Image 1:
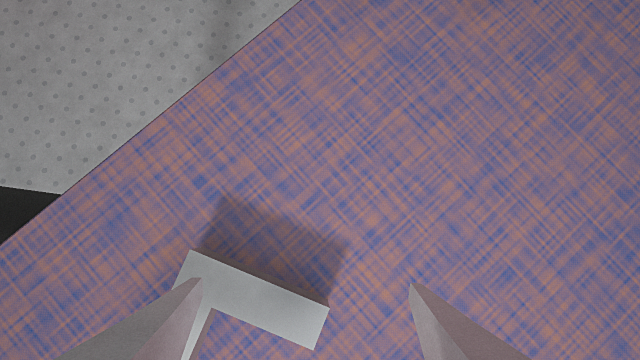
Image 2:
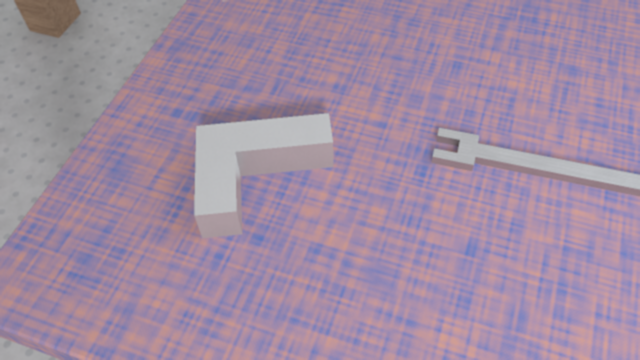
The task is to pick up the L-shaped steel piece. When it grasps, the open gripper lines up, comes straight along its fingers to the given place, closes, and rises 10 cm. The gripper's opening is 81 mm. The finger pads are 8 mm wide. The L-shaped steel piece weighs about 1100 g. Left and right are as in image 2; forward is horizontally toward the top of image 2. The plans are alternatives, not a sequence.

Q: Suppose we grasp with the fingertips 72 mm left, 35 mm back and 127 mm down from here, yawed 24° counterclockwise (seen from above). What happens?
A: It slips out of the fingers as they lift.

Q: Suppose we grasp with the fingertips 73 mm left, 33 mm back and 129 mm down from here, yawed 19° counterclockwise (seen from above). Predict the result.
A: It slips out of the fingers as they lift.
